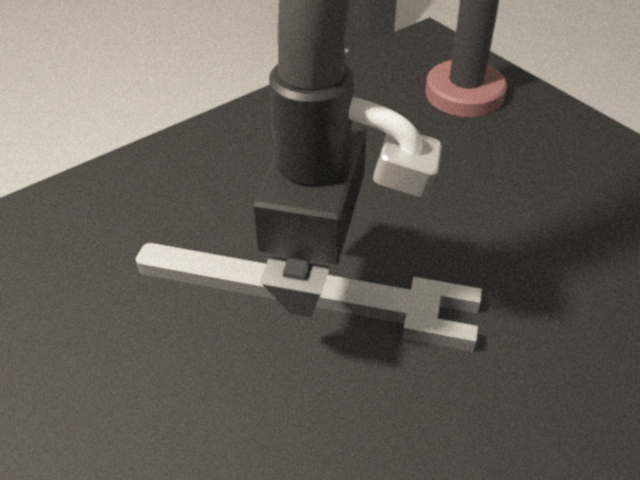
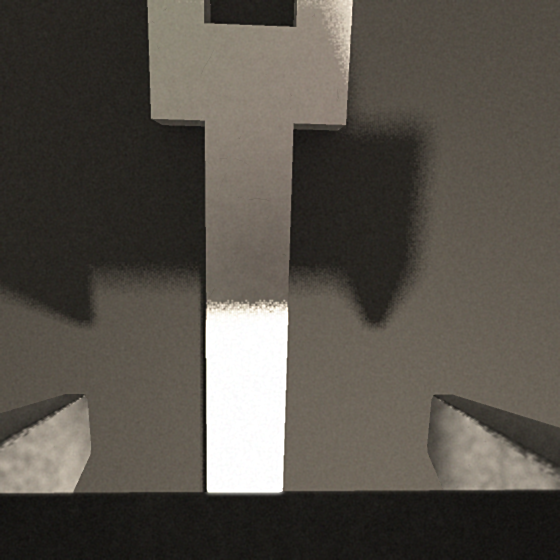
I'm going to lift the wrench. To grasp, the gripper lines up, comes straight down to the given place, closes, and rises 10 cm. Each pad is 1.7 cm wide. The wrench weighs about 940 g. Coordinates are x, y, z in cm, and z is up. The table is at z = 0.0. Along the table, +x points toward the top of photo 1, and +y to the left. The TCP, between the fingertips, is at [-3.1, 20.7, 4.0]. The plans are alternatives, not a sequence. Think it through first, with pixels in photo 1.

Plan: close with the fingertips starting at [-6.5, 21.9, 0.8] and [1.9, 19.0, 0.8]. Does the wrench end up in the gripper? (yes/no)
Open fingertips: [301, 327] and [335, 251]
Their height above the table: 0.8 cm
Way in: clear.
The fingers overlap it by 0.7 cm from their tips.
Width at the pads: 2.5 cm
Once gripped, the pads press on it about 5° from head-on.
Weight: about 940 g
Center of mass: [317, 290], 0.1 cm horizontally from the middle of where it's gripped
The pads can hold that.
Answer: yes

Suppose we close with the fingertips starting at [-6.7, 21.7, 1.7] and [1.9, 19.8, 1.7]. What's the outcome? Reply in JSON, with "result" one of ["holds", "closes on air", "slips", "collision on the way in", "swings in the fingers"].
Open fingertips: [303, 322] and [326, 244]
Their height above the table: 1.7 cm
Way in: clear.
Between the pads: nothing. They close 0.2 cm short of it.
Answer: {"result": "closes on air"}

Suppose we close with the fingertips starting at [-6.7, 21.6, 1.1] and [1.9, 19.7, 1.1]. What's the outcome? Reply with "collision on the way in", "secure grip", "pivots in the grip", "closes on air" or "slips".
Open fingertips: [304, 326] and [327, 248]
Their height above the table: 1.1 cm
Way in: clear.
The fingers overlap it by 0.4 cm from their tips.
Width at the pads: 2.4 cm
Once gripped, the pads press on it head-on.
Weight: about 940 g
Center of mass: [317, 290], 0.1 cm horizontally from the middle of where it's gripped
The pads can hold that.
Answer: secure grip

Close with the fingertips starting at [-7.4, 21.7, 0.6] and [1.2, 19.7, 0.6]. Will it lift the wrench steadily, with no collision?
Open fingertips: [303, 336] and [327, 257]
Their height above the table: 0.6 cm
Way in: clear.
The fingers overlap it by 0.8 cm from their tips.
Width at the pads: 2.4 cm
Once gripped, the pads press on it head-on.
Weight: about 940 g
Center of mass: [317, 290], 0.1 cm horizontally from the middle of where it's gripped
The pads can hold that.
Answer: Yes

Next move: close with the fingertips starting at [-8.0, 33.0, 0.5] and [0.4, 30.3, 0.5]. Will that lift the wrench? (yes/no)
Open fingertips: [161, 344] and [207, 265]
Their height above the table: 0.5 cm
Way in: a finger hits the wrench at [213, 260].
Answer: no

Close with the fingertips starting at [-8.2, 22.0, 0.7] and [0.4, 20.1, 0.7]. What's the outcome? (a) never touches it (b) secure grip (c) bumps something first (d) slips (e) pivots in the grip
Open fingertips: [300, 345] and [322, 264]
Their height above the table: 0.7 cm
Way in: clear.
The fingers overlap it by 0.8 cm from their tips.
Width at the pads: 2.4 cm
Once gripped, the pads press on it head-on.
Weight: about 940 g
Center of mass: [317, 290], 0.2 cm horizontally from the middle of where it's gripped
The pads can hold that.
Answer: b

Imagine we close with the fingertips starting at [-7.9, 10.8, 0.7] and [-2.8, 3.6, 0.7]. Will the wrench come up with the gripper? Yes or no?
Open fingertips: [440, 341] and [518, 291]
Their height above the table: 0.7 cm
Way in: a finger hits the wrench at [435, 329].
Answer: No

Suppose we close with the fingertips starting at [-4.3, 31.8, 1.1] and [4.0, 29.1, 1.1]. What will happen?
Open fingertips: [181, 304] and [224, 232]
Their height above the table: 1.1 cm
Way in: clear.
The fingers overlap it by 0.4 cm from their tips.
Width at the pads: 2.5 cm
Once gripped, the pads press on it about 5° from head-on.
Weight: about 940 g
Center of mass: [317, 290], 10.2 cm horizontally from the middle of where it's gripped
That's more twist than the pads can resist.
Answer: It swings in the fingers, since they grip too far from its center of mass.
